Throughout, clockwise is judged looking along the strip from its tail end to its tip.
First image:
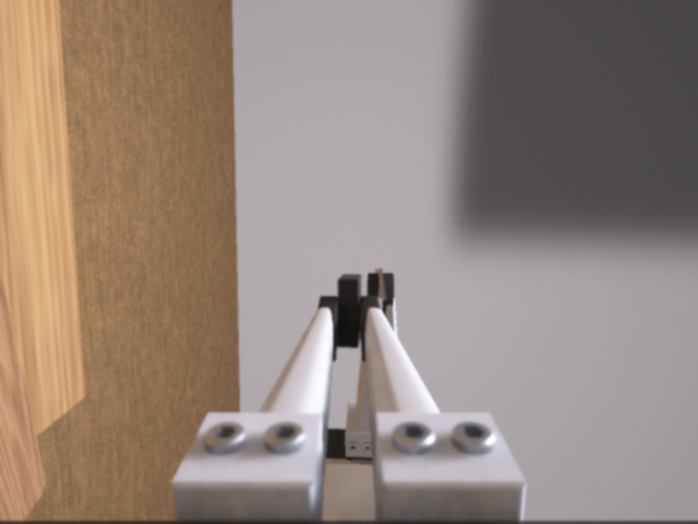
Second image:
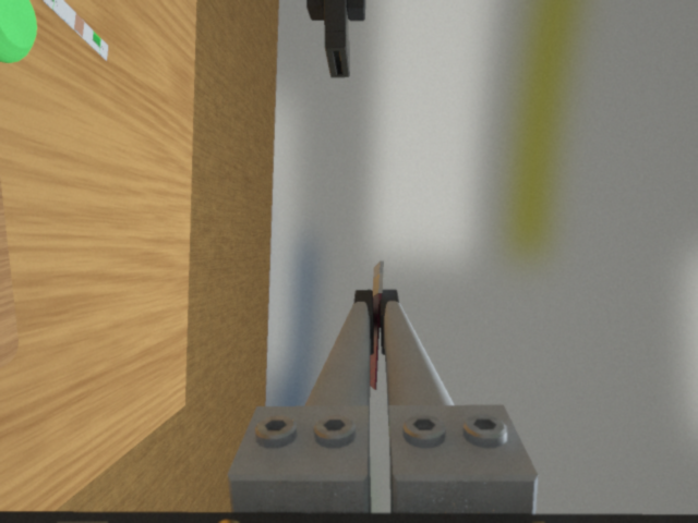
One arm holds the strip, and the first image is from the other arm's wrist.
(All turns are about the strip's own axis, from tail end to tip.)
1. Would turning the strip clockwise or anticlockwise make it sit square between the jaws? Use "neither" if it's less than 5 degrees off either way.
anticlockwise
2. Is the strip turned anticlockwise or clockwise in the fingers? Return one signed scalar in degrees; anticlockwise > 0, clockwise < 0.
-7
